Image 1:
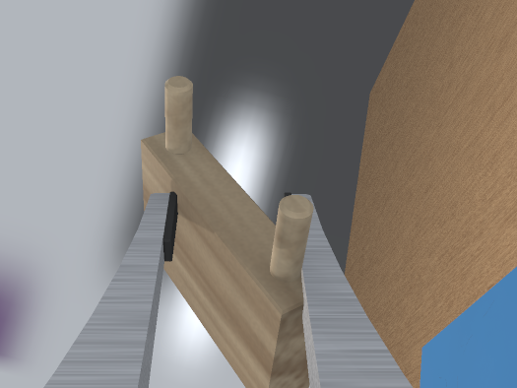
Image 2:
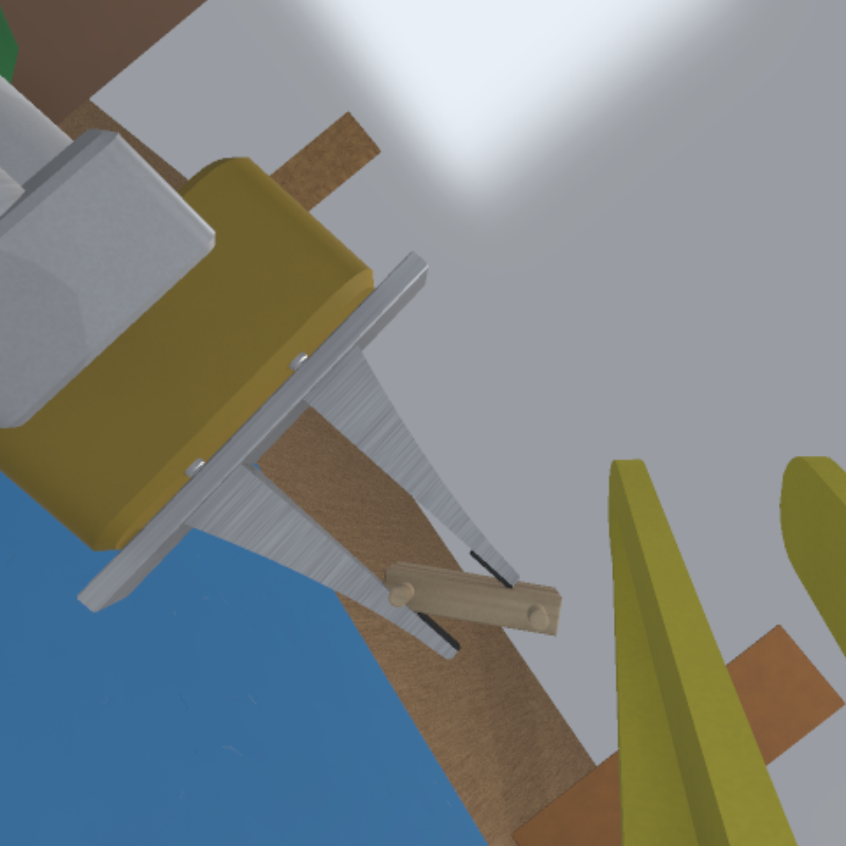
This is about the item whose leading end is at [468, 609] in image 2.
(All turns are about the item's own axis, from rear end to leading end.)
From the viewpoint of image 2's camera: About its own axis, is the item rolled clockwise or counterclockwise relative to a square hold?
counterclockwise
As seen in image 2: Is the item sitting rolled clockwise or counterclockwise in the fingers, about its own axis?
counterclockwise
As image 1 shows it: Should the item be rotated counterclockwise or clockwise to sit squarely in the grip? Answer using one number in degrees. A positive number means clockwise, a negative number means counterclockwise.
31.8
